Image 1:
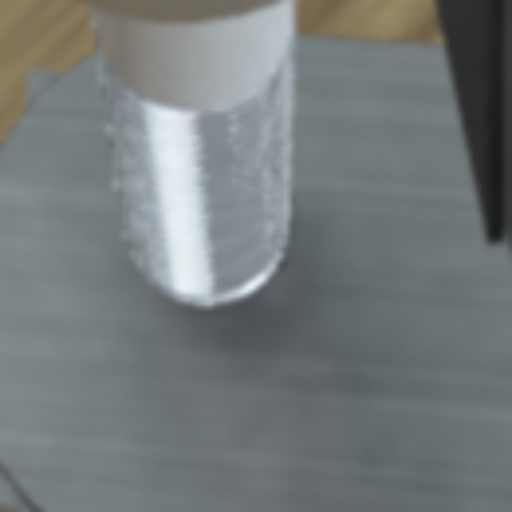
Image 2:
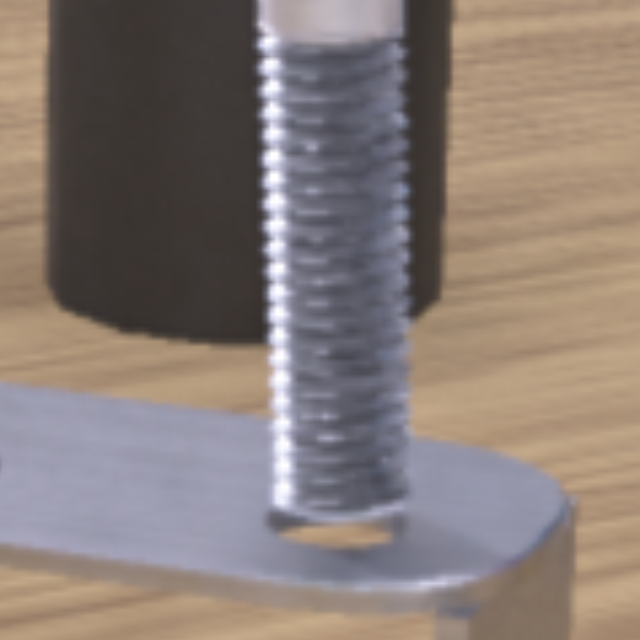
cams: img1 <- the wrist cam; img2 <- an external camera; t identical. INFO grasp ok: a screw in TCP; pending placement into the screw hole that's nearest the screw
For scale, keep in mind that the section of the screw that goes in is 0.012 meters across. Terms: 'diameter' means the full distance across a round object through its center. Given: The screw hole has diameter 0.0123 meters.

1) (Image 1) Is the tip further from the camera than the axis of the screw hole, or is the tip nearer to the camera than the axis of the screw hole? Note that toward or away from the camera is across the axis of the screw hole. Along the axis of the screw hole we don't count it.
Nearer
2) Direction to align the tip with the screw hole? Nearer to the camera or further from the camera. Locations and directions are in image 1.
Further
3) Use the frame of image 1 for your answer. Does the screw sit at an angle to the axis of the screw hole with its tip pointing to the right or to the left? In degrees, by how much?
3 deg left
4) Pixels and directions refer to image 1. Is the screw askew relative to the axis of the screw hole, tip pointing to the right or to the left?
Left
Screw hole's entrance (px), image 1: (212,221)
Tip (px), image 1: (205,226)
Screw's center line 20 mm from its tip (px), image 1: (200,134)
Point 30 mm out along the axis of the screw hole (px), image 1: (178,80)
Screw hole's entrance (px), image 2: (337,521)
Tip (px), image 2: (344,502)
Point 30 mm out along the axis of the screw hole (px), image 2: (347,177)
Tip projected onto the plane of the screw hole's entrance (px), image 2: (344,519)
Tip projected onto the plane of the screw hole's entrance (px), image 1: (207,232)
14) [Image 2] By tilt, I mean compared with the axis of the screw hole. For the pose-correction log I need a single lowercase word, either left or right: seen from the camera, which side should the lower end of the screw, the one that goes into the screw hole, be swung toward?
left
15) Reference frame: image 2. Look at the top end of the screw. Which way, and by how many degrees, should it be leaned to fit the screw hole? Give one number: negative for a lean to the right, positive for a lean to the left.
-3°
